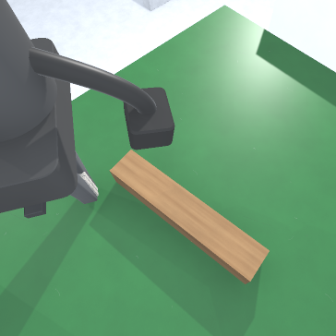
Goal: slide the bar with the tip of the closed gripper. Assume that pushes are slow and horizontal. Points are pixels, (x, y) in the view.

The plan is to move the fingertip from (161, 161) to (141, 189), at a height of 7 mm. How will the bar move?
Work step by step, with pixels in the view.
In the view, it goes mostly down.
The center of mass is at (184, 212).
The push's line passes left of the center of mass.
Pushing down, left of the center of mass, turns it counterclockwise.
Answer: It slides, and turns counterclockwise by about 20° (seen from above).
